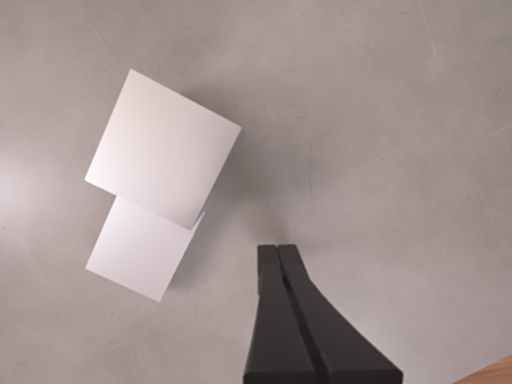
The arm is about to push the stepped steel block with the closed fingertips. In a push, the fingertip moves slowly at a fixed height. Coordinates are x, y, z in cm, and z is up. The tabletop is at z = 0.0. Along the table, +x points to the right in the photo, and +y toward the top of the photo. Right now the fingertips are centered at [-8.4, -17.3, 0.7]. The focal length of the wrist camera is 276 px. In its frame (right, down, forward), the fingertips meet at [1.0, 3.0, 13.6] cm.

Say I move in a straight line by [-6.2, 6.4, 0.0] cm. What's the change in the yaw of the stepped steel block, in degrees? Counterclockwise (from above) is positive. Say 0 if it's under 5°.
34
